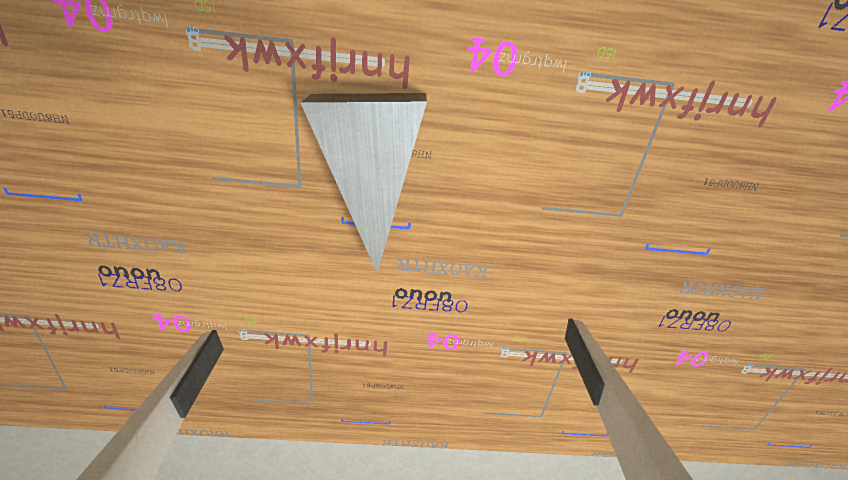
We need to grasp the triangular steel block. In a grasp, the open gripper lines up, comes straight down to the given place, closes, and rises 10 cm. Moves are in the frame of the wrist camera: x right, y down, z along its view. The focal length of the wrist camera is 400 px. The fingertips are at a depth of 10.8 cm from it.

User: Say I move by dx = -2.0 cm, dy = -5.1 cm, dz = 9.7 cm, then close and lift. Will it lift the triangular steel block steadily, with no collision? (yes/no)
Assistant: no

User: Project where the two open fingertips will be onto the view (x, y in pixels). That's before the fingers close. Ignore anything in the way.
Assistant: (277, 192) and (459, 185)

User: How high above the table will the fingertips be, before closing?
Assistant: 2.8 cm

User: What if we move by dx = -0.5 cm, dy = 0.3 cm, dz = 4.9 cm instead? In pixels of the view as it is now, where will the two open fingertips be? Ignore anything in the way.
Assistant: (271, 315) and (509, 307)
